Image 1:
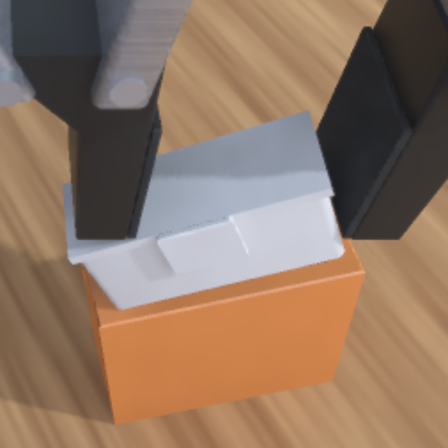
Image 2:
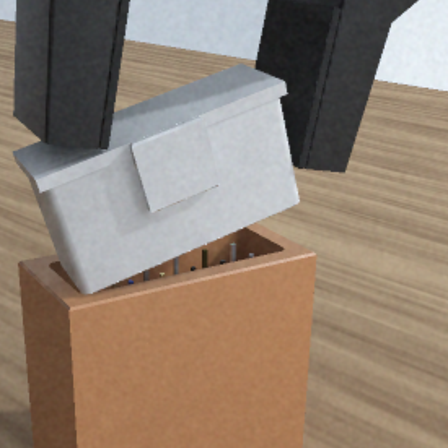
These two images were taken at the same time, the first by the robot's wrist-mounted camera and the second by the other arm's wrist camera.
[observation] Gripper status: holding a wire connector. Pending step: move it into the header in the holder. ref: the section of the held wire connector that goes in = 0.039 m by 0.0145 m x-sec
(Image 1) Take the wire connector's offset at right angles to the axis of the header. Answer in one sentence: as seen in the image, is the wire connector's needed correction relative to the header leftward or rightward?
Its needed correction is leftward.
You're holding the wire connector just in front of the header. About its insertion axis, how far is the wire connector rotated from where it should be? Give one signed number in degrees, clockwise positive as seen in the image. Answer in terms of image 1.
+7°
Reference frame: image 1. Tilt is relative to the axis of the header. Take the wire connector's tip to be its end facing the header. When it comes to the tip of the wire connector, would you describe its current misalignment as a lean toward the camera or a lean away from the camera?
Away
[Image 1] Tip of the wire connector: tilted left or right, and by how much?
Right by 15°
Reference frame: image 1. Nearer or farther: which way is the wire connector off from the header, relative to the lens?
Nearer
